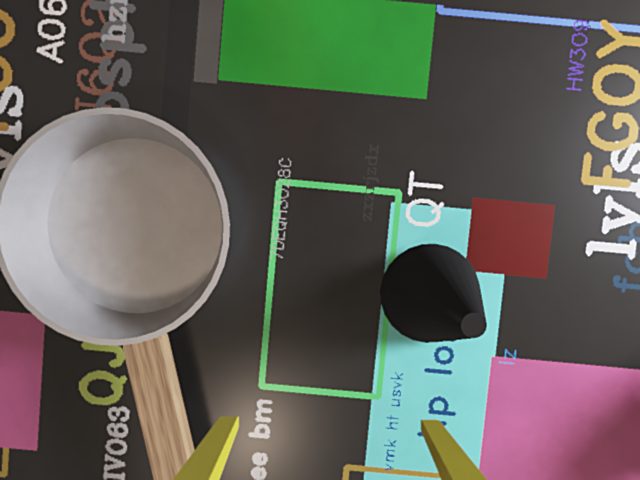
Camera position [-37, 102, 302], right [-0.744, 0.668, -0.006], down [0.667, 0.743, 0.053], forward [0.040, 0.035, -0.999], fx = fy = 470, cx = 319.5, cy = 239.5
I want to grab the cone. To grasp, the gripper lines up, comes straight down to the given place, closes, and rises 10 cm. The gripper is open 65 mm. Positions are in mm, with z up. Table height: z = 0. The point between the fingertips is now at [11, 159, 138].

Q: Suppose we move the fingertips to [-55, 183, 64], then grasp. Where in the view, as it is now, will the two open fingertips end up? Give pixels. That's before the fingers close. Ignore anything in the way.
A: [392, 308] and [519, 310]

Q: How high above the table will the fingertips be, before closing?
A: 64 mm

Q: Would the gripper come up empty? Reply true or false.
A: false

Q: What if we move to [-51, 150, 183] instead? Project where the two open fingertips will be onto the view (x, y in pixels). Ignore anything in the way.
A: [359, 316] and [615, 319]

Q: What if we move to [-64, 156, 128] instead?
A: [386, 273] and [562, 275]
